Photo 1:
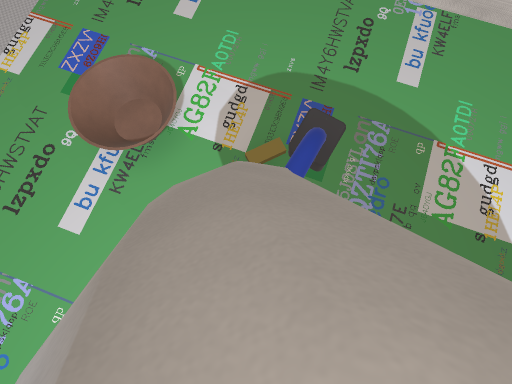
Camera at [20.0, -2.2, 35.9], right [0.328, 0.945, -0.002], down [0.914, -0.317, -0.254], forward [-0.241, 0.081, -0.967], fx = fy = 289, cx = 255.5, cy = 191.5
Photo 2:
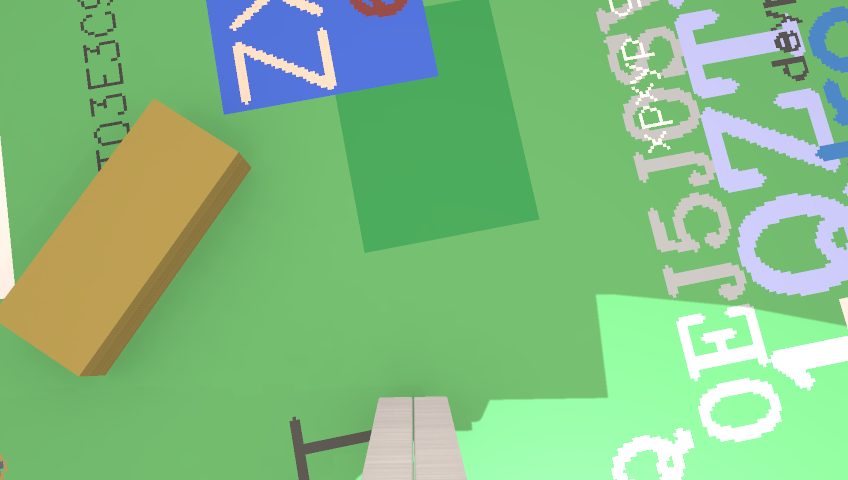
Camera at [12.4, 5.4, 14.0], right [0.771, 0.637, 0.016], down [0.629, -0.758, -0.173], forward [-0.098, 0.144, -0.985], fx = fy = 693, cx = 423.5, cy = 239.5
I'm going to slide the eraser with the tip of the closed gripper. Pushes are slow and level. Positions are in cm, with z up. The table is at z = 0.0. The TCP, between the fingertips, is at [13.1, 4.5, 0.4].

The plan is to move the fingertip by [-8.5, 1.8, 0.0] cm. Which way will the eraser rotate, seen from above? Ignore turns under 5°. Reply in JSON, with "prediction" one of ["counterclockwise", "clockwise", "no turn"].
{"prediction": "counterclockwise"}

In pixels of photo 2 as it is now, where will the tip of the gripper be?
[152, 85]

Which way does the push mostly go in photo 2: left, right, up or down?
up

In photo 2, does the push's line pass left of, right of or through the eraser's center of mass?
Right of it
